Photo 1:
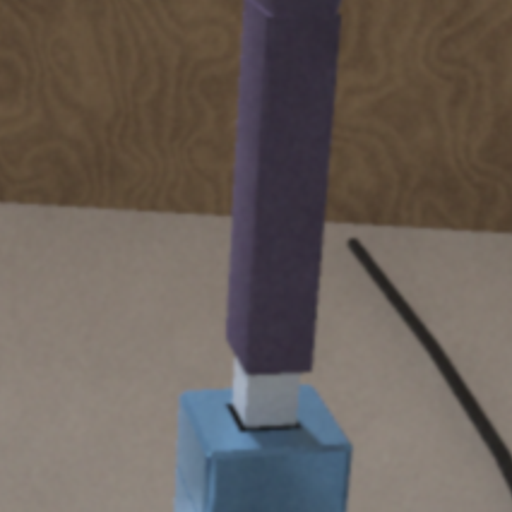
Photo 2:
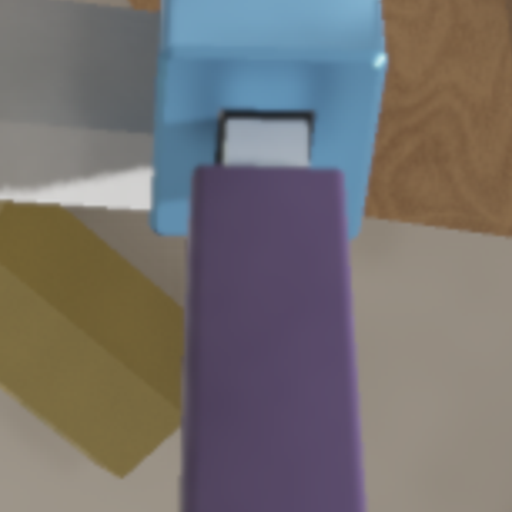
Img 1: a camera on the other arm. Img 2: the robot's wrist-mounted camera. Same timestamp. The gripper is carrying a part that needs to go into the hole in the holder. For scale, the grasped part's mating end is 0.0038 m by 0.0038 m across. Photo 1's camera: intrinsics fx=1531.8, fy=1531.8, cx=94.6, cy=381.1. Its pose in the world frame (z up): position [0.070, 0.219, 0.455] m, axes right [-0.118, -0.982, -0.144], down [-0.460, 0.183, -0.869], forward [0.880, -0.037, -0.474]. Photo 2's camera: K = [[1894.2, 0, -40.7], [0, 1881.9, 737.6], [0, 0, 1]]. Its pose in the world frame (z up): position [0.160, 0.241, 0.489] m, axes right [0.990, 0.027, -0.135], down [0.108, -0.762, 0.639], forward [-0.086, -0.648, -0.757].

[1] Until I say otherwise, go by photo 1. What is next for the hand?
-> It's lined up and straight, so slide it straight in.

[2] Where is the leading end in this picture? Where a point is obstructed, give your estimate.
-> (263, 414)

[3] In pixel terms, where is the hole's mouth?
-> (263, 416)

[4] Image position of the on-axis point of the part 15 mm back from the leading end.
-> (277, 215)

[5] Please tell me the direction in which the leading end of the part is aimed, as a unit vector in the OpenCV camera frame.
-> [-0.01, 0.91, 0.42]

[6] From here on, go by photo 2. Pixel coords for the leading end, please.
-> (262, 153)

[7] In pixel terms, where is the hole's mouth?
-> (262, 151)

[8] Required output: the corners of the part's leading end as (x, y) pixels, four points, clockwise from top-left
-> (227, 117), (306, 120), (297, 188), (220, 186)

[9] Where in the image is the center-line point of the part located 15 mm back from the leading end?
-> (266, 346)

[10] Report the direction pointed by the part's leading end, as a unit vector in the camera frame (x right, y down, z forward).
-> [0.09, -0.76, 0.64]

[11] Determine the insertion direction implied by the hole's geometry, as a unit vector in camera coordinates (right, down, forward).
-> [0.09, -0.76, 0.64]

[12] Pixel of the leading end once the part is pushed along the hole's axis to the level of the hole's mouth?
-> (262, 151)

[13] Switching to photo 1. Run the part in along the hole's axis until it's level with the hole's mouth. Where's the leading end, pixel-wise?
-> (263, 416)

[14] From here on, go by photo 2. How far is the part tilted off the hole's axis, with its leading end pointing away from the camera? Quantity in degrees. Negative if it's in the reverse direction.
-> 0
